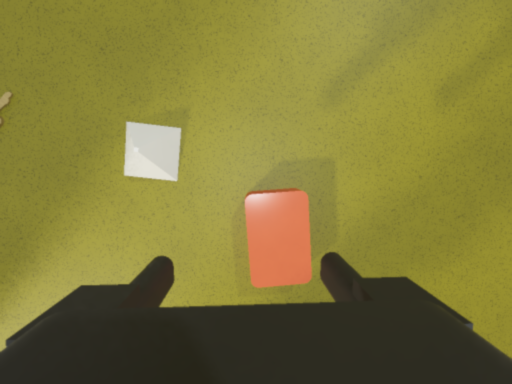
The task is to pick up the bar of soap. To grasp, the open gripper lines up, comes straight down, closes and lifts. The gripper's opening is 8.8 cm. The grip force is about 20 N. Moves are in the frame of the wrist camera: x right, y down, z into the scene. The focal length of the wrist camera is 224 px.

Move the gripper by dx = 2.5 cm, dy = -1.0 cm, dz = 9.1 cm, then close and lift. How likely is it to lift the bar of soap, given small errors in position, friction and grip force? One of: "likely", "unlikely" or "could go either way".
likely

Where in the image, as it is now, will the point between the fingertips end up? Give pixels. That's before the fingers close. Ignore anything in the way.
[275, 229]
